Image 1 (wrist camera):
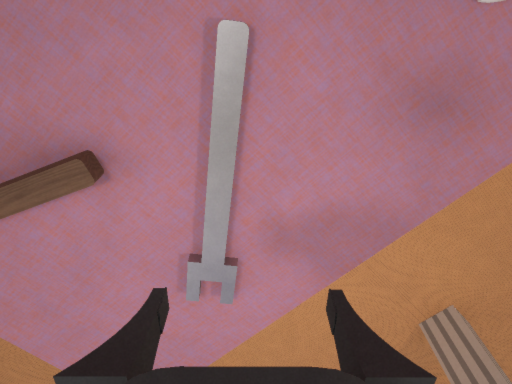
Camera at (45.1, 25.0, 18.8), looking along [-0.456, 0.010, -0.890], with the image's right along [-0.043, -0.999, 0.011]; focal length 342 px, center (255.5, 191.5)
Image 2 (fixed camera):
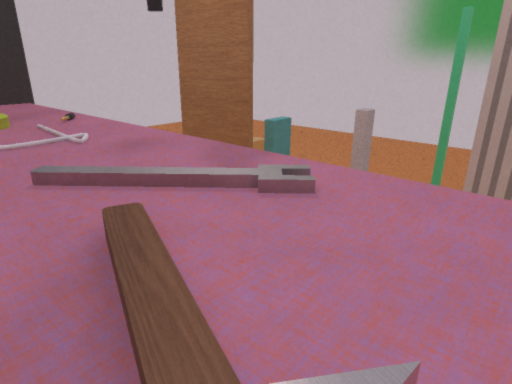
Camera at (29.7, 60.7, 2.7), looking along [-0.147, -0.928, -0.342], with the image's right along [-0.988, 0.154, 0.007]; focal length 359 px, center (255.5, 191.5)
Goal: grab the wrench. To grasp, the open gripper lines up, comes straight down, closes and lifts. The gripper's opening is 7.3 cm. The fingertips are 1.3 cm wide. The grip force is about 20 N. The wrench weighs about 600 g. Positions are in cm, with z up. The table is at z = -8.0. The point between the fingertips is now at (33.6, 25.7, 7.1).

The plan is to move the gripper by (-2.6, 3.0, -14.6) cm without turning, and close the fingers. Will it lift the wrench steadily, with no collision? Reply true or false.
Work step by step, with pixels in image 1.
Open fingertips: (175, 199) and (258, 200)
Their height above the table: 0.5 cm
Way in: clear.
The fingers overlap it by 0.8 cm from their tips.
Width at the pads: 2.2 cm
Once gripped, the pads press on it about 5° from head-on.
Weight: about 600 g
Center of mass: (218, 198), 0.2 cm horizontally from the middle of where it's gripped
The pads can hold that.
Answer: true

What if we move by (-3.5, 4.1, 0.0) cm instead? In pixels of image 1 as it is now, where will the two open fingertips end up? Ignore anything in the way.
(99, 352) and (243, 353)

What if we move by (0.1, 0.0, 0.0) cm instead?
(167, 295) and (327, 297)
